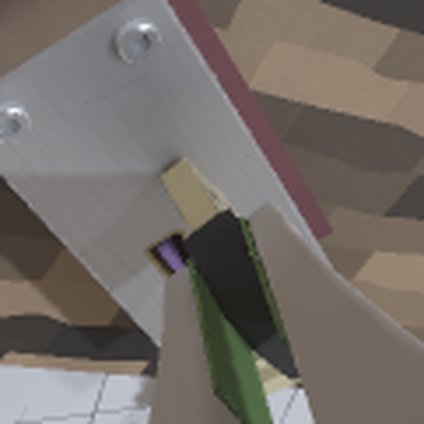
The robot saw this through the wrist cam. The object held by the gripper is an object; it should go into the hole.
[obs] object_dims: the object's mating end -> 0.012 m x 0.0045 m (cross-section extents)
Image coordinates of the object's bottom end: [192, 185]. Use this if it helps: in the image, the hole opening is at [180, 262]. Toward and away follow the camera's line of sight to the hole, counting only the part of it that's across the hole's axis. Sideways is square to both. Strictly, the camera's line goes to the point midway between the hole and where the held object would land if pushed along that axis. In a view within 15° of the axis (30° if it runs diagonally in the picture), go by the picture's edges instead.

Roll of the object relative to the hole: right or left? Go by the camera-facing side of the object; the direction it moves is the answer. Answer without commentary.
Left
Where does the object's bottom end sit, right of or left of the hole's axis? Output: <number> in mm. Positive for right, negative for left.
+6.6
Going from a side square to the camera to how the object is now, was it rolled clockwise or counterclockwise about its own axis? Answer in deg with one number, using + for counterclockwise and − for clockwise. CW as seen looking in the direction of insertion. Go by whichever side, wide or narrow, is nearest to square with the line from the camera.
+10
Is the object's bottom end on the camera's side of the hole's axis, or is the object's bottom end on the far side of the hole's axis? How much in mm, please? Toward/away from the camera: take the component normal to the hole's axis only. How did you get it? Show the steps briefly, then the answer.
Tip at [192, 185], hole at [180, 262]
Gap along the axis ≈ 0.6 mm
Pushed straight in, it lands at [190, 182]
Its miss has a component of 65.5 px towards the camera
Scale that way ≈ 4.47 px/mm
Offset = 65.5 / 4.47 = 14.7 mm
Answer: Camera's side, 14.7 mm
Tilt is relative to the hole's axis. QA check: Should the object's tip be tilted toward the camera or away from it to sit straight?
The tip should be tilted 3° away from the camera.
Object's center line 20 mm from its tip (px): [256, 291]
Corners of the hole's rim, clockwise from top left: [147, 249], [178, 231], [211, 273], [182, 291]
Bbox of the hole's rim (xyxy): [147, 231, 211, 291]
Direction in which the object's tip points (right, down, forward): [-0.36, -0.70, 0.62]
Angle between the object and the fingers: 36 deg
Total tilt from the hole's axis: 4 deg
